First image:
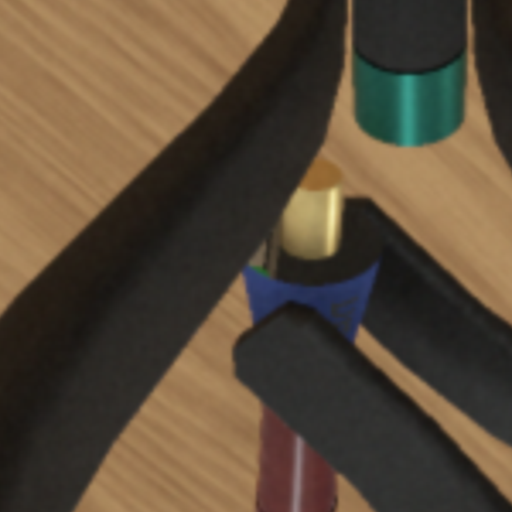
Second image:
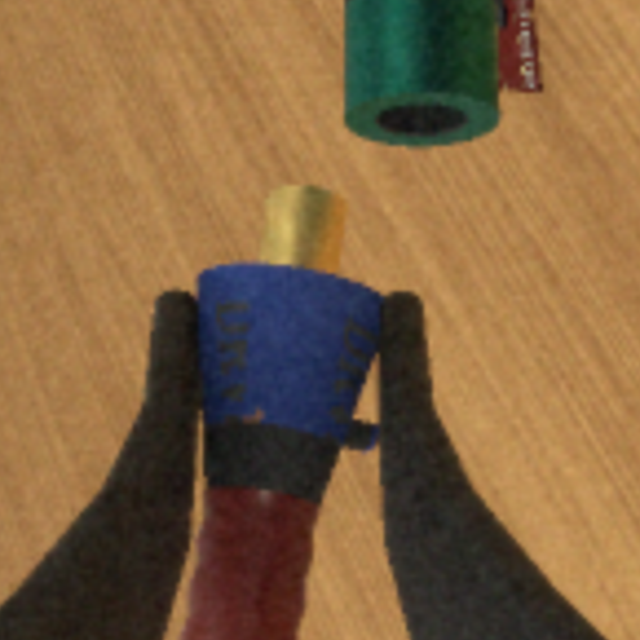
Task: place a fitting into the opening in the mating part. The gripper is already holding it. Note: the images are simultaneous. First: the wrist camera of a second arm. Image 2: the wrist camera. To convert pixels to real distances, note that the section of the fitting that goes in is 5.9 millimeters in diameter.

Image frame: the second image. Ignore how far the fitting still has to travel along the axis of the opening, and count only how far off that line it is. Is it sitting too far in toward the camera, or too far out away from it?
Too far out away from it
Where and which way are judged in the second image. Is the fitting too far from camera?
Yes
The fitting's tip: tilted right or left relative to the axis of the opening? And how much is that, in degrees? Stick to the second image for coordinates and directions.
right, 8°
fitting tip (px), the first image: [313, 174]
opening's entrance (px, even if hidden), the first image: [409, 109]
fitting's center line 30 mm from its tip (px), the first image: [299, 436]
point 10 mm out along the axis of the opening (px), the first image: [409, 190]
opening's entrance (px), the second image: [421, 120]
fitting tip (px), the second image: [308, 197]
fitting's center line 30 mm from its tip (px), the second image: [245, 611]
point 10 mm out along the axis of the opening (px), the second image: [423, 255]
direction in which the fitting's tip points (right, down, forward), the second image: [0.14, -0.90, 0.40]
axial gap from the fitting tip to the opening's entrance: 3 mm
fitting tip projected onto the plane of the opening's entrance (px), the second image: [309, 153]
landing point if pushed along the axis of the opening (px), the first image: [313, 146]
